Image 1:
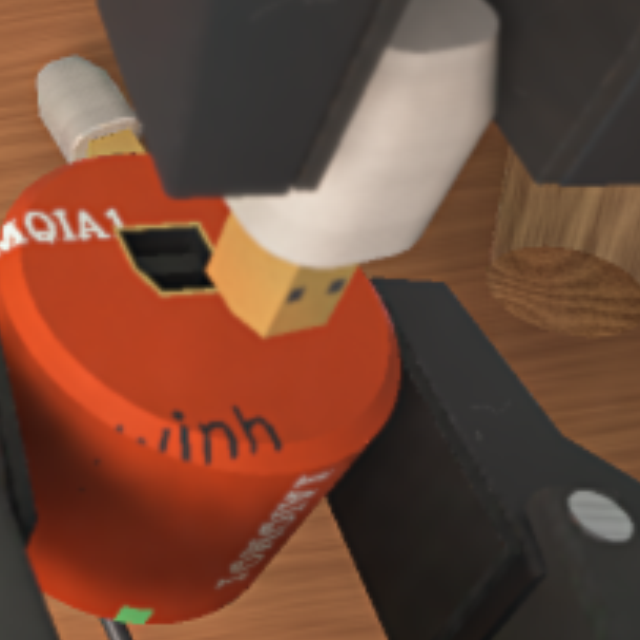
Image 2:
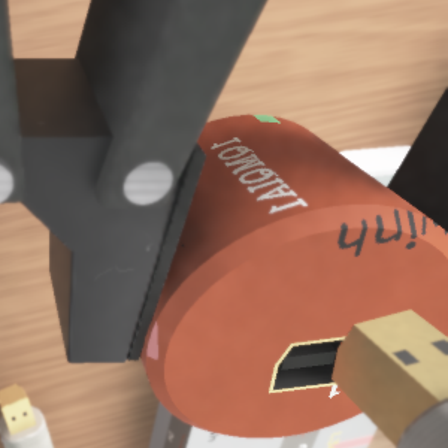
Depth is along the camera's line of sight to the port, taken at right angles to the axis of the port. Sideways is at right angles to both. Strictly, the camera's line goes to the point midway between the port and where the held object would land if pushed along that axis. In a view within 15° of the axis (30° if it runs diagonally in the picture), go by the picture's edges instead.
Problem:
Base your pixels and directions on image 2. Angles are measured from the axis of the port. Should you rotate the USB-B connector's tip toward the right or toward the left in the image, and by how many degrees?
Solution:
Toward the right, 6°
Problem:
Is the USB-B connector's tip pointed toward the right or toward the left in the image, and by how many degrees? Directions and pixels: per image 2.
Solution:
Toward the left, 6°
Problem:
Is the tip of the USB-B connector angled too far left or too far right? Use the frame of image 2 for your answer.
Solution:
Too far left
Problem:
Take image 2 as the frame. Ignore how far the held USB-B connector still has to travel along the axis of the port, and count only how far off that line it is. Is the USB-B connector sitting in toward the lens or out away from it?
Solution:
in
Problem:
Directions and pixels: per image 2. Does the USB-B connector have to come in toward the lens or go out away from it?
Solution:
out
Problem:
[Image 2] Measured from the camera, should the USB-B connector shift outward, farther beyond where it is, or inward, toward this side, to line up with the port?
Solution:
Outward
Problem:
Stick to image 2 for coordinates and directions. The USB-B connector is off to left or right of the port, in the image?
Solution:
Right
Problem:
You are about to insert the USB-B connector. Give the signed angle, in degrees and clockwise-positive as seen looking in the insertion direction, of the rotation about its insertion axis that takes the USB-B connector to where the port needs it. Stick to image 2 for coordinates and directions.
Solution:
+4°
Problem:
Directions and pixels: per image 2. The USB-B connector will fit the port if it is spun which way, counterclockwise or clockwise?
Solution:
clockwise
